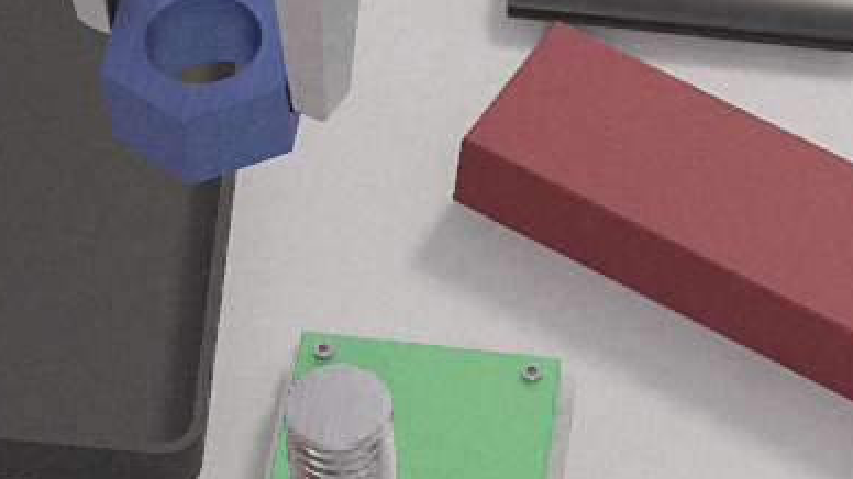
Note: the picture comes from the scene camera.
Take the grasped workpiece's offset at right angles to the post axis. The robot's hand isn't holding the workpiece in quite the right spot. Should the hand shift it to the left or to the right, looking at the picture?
It should shift it to the right.

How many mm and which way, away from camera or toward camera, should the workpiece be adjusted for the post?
39.4 mm toward the camera.

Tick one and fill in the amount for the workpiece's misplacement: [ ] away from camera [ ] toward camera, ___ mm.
Away from camera, 39.4 mm

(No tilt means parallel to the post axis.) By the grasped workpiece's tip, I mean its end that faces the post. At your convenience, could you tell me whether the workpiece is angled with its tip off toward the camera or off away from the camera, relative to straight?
Away
